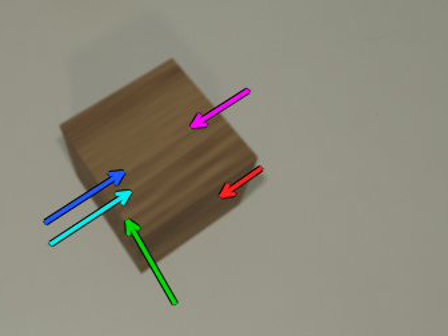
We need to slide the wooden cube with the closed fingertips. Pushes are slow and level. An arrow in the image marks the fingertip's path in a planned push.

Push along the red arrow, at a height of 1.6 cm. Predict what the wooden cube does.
It slides, and turns clockwise by about 15° (seen from above).
